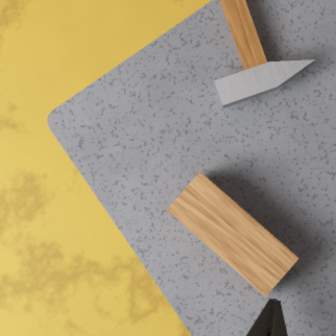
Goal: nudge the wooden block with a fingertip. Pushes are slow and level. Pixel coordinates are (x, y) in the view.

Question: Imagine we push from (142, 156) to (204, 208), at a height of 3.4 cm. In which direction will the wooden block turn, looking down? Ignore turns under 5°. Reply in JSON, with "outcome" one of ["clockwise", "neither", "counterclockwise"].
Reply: {"outcome": "neither"}
